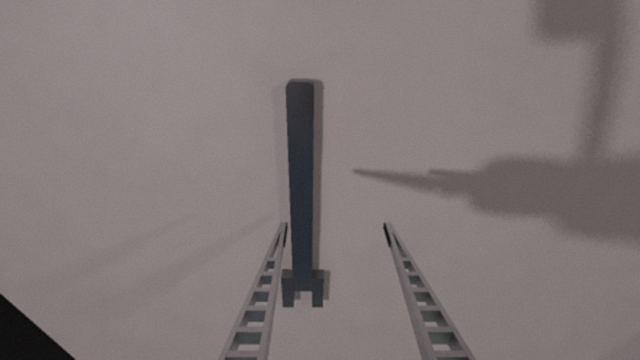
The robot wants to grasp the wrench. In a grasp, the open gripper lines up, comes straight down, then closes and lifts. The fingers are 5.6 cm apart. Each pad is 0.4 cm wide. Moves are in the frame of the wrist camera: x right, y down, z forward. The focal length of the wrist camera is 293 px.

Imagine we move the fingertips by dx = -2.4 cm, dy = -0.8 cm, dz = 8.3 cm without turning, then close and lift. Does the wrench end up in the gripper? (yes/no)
yes

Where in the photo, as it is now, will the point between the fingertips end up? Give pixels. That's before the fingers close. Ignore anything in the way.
[302, 201]

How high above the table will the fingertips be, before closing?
0.5 cm
